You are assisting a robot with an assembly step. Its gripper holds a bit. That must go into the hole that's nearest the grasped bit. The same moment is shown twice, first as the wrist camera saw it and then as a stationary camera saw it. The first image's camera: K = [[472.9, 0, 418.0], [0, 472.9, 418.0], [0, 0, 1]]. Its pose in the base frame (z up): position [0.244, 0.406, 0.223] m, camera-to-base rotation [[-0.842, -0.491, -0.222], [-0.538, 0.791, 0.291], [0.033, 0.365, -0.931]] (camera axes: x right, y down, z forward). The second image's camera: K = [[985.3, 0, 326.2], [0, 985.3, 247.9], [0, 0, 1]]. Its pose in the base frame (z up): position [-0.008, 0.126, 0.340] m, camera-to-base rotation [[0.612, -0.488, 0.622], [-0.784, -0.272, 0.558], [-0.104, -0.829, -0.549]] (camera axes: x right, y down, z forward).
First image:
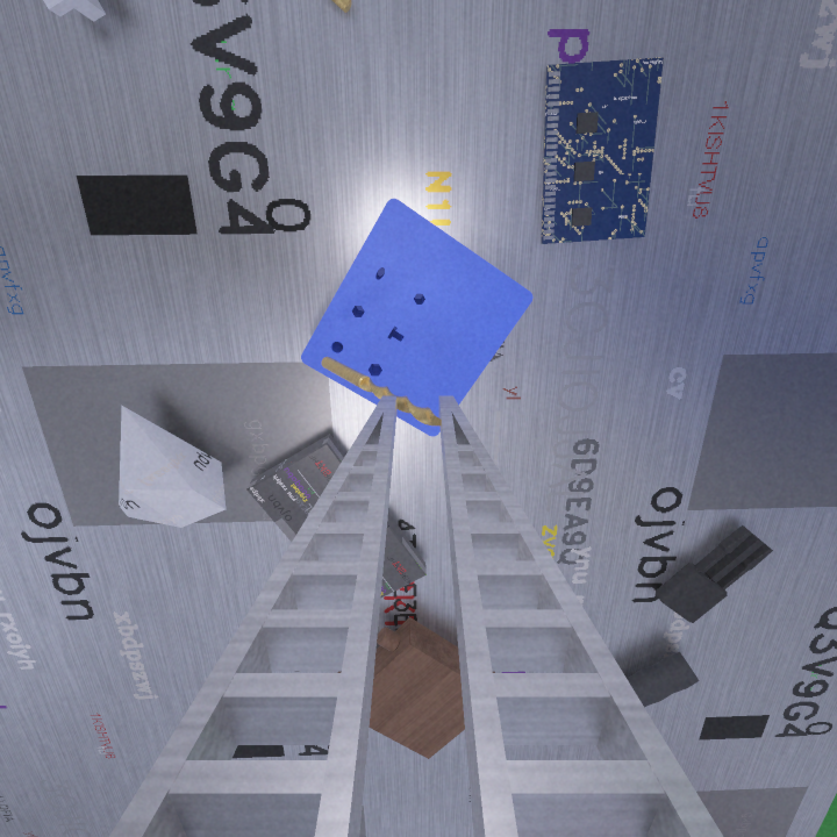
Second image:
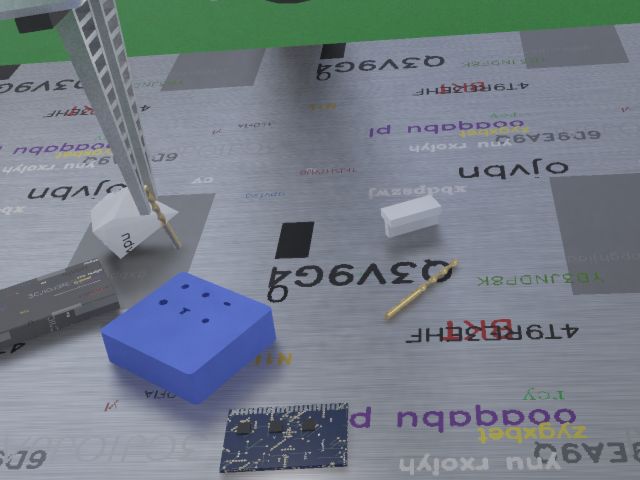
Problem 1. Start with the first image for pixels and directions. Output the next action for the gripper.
Tilt the bit's tail end 30° to the left, pivoting on its leading end. Move the bit 1 mm toward the bottom of the picture. Then guide it straight in.
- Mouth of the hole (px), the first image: (337, 347)
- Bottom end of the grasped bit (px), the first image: (326, 362)
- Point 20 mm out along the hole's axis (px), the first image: (328, 362)
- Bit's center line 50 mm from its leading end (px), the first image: (416, 410)
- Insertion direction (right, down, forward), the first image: [-0.03, -0.36, 0.93]
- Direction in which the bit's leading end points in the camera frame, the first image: [-0.53, -0.30, 0.79]
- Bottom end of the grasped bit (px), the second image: (177, 246)
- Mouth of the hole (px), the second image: (184, 286)
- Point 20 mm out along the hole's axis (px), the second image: (177, 253)
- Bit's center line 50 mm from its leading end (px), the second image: (148, 196)
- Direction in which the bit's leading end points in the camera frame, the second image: [0.12, 0.43, 0.89]
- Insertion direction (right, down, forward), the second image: [0.10, 0.83, 0.55]
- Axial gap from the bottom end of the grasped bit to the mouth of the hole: 24 mm
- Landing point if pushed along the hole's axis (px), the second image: (186, 286)
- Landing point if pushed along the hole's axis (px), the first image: (337, 344)

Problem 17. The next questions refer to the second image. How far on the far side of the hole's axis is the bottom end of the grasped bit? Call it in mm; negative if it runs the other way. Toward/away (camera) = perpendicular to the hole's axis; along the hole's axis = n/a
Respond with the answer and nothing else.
0
